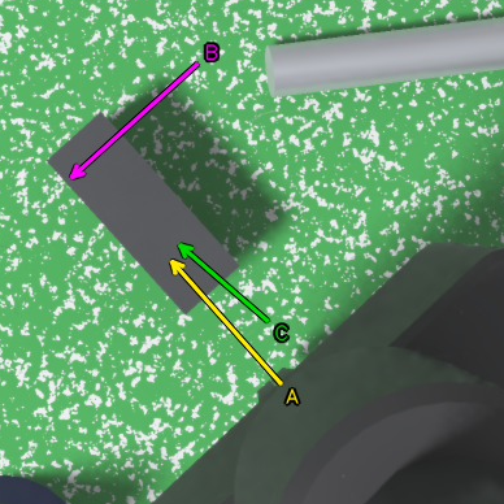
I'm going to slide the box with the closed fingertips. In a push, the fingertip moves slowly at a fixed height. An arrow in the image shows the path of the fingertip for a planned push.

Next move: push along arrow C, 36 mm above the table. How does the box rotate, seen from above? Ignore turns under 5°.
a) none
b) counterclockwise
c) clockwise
a
